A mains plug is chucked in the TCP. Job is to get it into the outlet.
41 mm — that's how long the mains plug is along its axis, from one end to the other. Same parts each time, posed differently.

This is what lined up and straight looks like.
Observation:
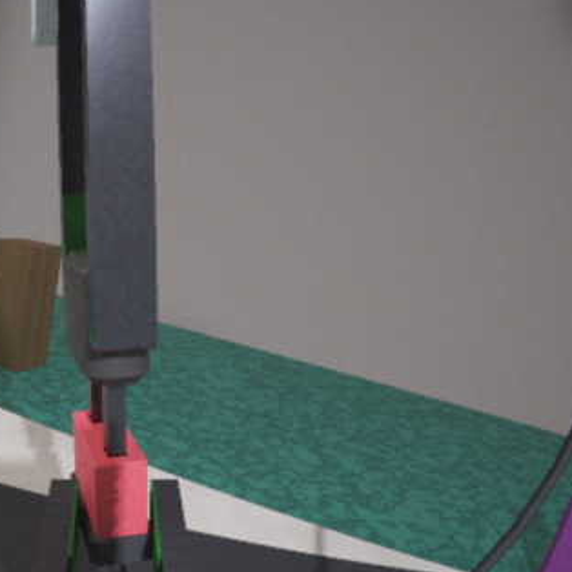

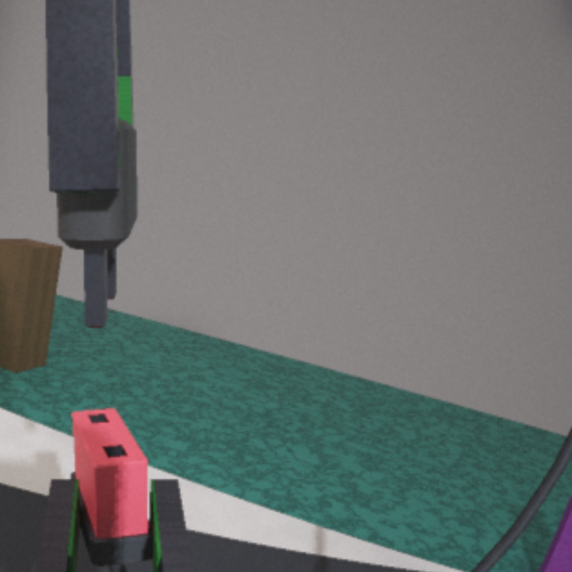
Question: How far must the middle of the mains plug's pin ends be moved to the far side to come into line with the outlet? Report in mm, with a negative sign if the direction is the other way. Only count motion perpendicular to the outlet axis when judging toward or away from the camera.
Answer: 0

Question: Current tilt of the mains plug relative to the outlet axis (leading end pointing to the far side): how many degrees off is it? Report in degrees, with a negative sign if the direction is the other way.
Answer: 6

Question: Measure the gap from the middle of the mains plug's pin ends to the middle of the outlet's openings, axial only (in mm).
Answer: 29

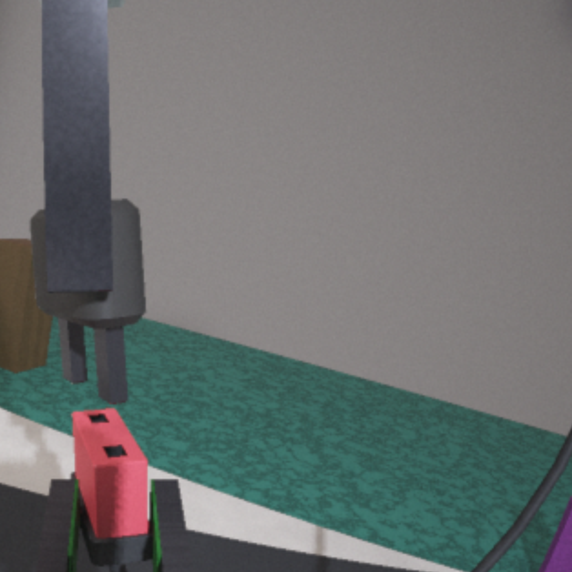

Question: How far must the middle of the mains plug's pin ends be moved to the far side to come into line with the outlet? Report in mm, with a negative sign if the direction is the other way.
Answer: 2

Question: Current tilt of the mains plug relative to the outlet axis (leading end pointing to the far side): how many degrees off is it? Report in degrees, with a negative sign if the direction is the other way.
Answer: -2

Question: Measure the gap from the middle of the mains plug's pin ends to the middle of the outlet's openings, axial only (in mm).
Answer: 11

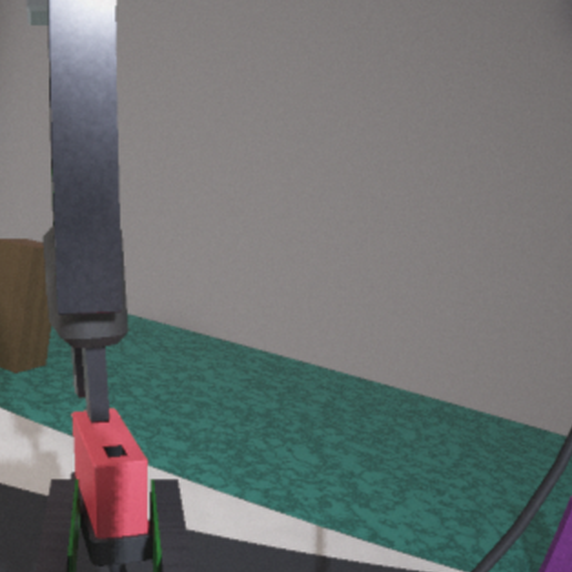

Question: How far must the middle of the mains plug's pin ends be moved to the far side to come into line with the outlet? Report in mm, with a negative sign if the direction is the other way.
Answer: 1

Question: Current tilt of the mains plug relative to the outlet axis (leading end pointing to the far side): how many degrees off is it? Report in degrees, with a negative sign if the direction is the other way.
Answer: -3

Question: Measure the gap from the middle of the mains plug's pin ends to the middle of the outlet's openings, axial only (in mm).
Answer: 7

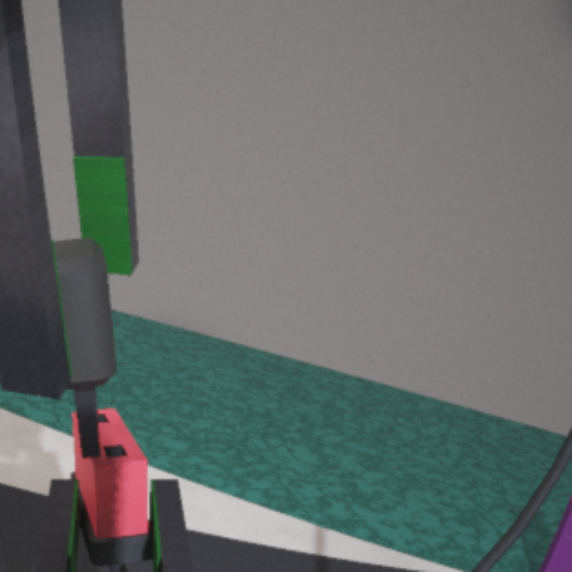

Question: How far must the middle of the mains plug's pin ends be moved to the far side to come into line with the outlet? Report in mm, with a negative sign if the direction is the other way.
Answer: 4

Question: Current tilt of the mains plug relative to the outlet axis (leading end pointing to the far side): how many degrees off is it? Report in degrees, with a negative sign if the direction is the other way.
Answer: 4

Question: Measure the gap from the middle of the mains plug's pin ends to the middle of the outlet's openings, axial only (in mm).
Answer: 2

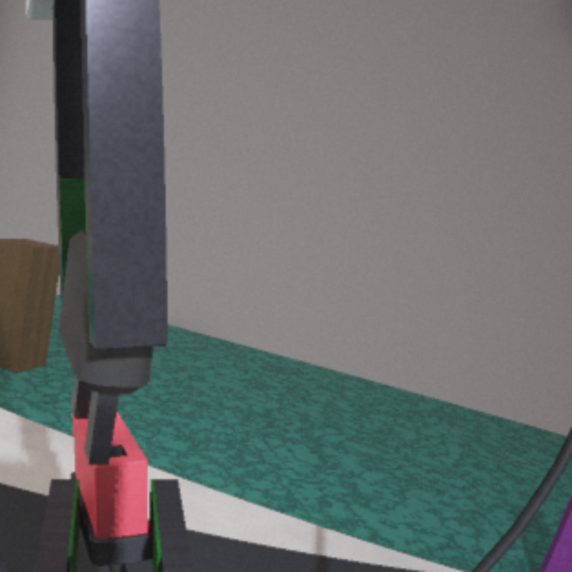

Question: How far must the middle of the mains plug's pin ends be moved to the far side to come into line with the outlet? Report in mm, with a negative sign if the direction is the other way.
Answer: 12

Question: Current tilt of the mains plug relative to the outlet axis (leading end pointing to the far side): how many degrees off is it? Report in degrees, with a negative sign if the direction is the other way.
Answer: 4

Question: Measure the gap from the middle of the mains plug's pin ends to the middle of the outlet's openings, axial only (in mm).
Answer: 4

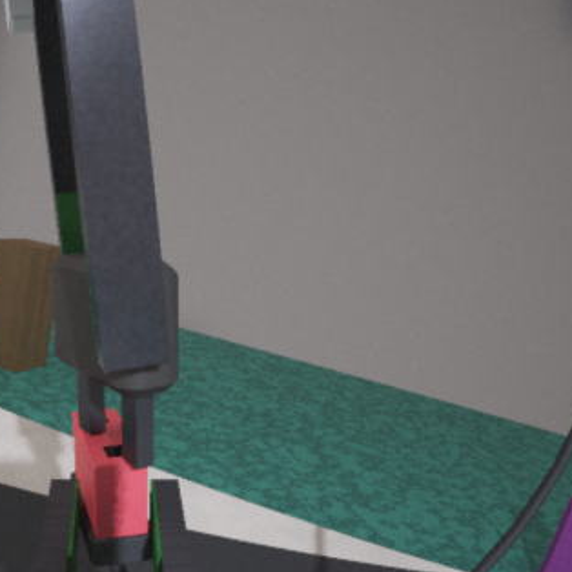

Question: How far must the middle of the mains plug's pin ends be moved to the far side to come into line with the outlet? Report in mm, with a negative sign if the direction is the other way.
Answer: 9

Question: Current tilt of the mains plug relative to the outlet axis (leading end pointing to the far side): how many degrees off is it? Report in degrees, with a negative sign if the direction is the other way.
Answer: 0

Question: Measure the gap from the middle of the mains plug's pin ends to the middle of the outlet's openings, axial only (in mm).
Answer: 0

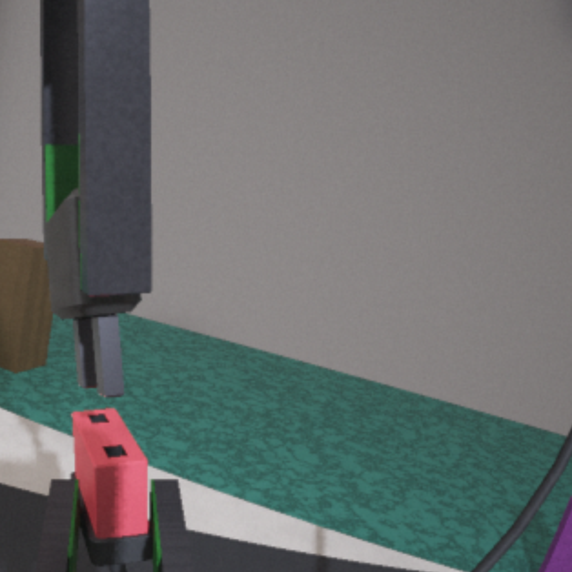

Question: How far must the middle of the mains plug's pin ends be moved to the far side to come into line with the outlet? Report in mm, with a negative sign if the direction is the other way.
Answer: 6

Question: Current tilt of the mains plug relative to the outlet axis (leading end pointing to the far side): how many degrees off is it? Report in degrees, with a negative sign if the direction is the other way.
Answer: -11

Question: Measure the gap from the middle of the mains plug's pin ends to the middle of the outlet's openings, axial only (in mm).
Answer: 12
